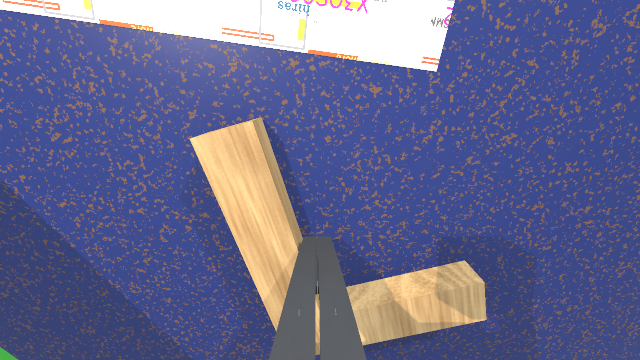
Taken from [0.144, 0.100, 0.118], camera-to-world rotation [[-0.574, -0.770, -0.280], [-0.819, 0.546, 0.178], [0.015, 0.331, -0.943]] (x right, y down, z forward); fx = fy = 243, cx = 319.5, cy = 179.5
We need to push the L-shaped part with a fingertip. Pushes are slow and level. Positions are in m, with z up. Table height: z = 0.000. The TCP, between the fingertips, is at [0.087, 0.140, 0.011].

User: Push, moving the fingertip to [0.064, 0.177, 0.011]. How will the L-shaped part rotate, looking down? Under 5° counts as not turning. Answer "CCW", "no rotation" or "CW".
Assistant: CCW

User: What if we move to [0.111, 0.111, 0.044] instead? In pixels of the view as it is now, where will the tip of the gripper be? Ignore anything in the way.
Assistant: [346, 201]

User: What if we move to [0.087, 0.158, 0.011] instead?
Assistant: [287, 257]

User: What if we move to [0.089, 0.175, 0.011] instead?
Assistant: [260, 270]
